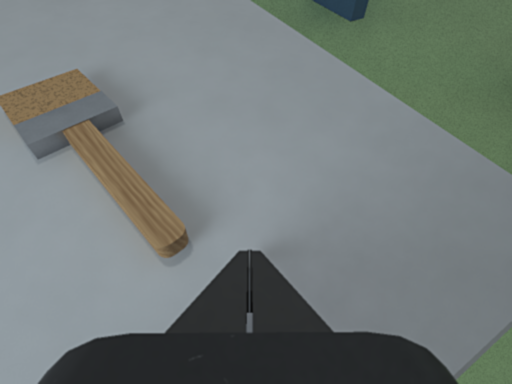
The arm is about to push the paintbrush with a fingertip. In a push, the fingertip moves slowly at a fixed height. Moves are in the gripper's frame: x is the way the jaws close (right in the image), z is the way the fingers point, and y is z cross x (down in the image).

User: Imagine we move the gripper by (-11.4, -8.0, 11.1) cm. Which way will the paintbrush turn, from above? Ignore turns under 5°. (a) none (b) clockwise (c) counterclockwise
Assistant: c
